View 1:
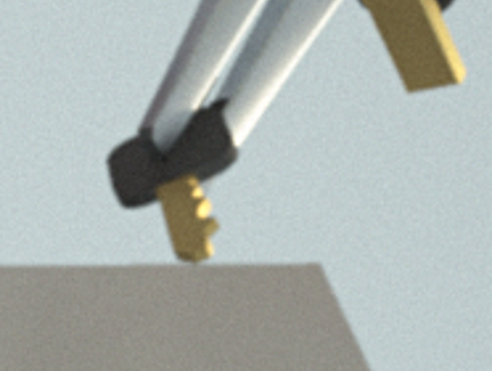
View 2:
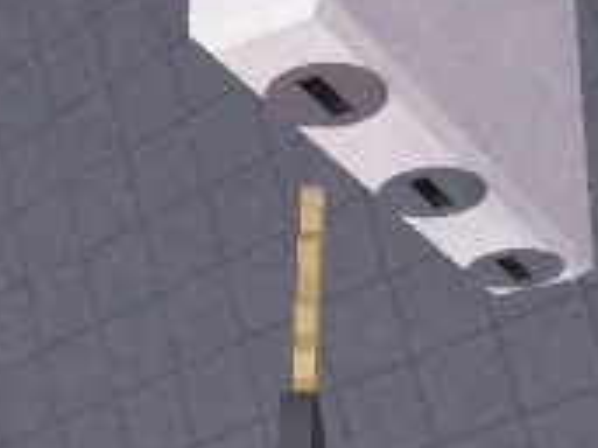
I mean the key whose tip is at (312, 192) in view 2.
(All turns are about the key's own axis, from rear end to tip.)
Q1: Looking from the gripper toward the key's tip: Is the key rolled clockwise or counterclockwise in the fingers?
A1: Counterclockwise
